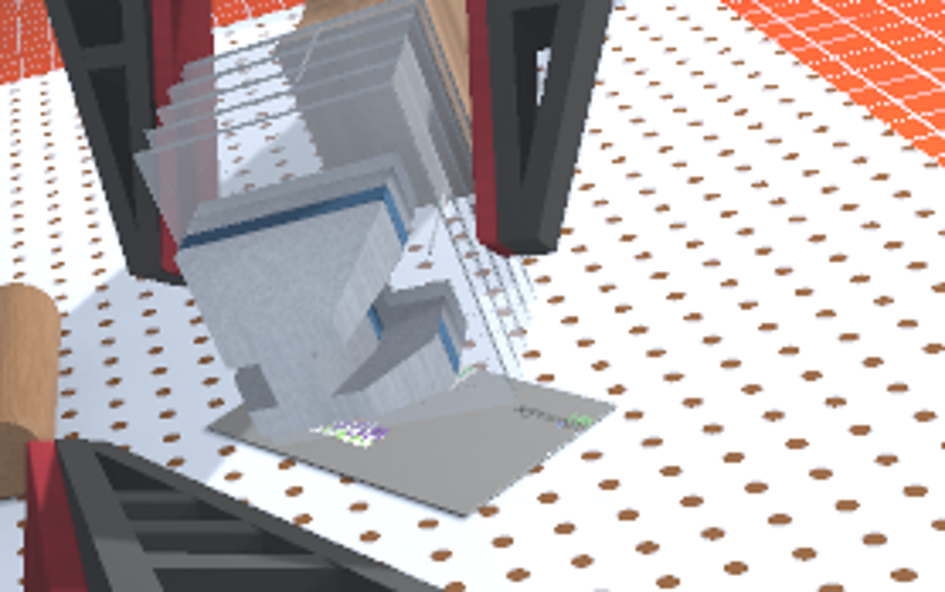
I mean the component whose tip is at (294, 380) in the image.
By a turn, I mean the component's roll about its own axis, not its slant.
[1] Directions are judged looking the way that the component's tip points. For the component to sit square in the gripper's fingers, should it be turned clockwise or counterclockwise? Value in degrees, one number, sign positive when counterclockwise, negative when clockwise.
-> 11
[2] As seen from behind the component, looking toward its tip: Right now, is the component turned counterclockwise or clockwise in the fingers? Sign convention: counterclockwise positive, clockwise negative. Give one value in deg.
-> -11
